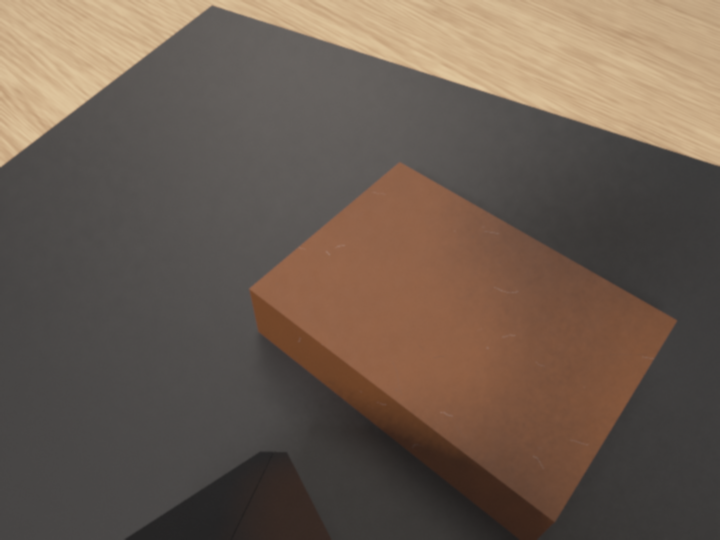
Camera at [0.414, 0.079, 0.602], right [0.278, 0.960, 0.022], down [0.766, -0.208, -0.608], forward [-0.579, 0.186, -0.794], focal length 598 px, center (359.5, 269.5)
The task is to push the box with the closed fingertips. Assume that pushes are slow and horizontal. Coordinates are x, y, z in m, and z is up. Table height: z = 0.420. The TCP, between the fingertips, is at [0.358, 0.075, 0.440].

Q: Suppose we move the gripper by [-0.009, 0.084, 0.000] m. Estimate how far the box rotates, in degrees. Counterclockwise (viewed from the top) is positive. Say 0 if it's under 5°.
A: 34

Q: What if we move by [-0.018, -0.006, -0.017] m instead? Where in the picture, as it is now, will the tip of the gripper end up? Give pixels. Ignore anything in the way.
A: [248, 445]

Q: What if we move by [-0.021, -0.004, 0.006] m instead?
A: [243, 403]
